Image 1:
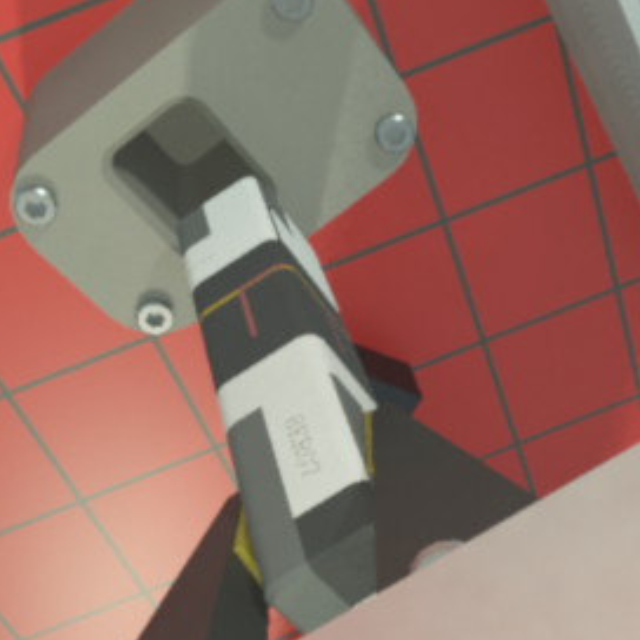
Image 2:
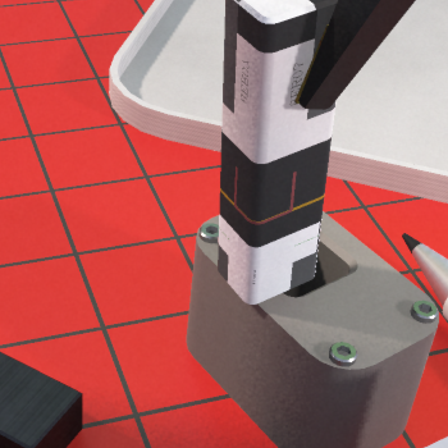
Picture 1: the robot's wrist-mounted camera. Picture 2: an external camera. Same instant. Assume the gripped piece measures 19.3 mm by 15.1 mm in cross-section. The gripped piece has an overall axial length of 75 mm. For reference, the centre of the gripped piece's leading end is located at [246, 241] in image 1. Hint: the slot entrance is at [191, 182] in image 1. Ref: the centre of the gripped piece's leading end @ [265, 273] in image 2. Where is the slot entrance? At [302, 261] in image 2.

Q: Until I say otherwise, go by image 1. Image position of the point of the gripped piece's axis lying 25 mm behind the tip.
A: [277, 333]
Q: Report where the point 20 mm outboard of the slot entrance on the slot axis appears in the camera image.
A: [200, 242]
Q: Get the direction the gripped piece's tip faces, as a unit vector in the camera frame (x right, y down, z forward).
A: [-0.28, -0.60, 0.75]
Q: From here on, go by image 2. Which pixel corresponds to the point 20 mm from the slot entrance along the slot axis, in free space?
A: [315, 195]
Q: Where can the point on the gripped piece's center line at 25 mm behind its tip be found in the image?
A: [271, 192]
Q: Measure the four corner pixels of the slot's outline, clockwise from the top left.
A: [249, 256], [312, 229], [356, 265], [292, 296]
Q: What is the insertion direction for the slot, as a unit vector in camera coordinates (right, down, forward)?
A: [-0.05, 0.78, 0.63]
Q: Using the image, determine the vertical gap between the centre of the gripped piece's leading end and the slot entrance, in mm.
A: 2.0
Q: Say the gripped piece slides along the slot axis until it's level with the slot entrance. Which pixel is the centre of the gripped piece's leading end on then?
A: [264, 280]
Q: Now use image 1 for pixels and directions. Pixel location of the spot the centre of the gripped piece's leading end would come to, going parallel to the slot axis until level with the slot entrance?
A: [245, 236]
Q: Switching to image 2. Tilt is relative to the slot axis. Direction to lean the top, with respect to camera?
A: Away from the camera.
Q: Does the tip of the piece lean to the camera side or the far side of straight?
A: It leans to the far side, by 4°.
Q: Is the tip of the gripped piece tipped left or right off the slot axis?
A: right
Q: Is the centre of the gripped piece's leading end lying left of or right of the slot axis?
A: left
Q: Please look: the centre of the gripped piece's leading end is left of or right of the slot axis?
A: left
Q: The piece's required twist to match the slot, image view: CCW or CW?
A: CCW
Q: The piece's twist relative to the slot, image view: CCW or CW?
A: CW
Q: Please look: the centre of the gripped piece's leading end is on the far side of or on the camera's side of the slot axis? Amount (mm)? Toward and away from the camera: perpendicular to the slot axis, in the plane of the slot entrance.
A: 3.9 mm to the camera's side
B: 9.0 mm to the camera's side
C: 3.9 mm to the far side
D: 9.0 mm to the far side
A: B
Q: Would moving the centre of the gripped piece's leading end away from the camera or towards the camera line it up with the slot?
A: away
